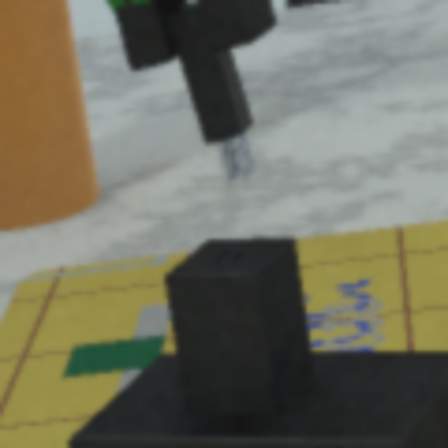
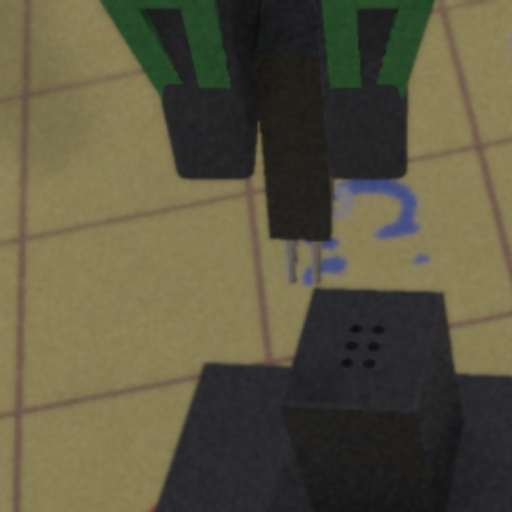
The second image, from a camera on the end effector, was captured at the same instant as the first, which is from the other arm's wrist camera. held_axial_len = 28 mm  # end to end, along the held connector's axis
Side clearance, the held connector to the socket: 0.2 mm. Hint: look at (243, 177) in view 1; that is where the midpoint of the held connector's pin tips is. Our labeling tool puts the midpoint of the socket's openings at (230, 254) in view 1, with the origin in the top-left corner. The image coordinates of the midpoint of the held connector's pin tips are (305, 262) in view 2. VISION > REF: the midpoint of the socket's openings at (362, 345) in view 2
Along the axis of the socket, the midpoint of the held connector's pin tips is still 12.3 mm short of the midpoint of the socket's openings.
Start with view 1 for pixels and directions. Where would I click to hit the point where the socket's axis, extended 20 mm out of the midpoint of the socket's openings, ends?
(211, 131)
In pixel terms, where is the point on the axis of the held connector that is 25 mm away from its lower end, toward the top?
(195, 23)
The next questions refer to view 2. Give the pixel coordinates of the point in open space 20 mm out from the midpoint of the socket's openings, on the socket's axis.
(329, 200)
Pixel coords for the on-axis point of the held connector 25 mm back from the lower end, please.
(294, 50)
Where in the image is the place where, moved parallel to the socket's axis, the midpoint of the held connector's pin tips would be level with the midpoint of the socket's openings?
(327, 347)
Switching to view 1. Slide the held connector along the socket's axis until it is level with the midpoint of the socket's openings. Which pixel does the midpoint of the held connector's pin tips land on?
(254, 253)
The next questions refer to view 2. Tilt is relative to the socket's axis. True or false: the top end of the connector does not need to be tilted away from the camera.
False
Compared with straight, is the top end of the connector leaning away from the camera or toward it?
Toward
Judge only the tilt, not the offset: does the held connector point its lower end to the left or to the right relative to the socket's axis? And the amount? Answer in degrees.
Left, 8.7 degrees
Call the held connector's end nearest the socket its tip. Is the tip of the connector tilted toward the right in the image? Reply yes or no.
no
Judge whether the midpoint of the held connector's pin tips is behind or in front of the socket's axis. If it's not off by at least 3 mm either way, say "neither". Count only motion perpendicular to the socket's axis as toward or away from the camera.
neither
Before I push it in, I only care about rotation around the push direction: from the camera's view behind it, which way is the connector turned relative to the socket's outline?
Counterclockwise
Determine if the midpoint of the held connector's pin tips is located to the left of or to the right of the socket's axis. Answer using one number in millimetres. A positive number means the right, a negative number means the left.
-3.8
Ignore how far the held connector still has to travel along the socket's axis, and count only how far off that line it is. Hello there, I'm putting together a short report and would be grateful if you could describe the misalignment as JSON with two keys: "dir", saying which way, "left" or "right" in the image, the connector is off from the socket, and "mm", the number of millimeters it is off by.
{"dir": "left", "mm": 3.8}
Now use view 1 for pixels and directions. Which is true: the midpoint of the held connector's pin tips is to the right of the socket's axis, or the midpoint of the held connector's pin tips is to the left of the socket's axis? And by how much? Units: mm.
Right, 3.8 mm
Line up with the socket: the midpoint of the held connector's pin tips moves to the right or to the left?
Left
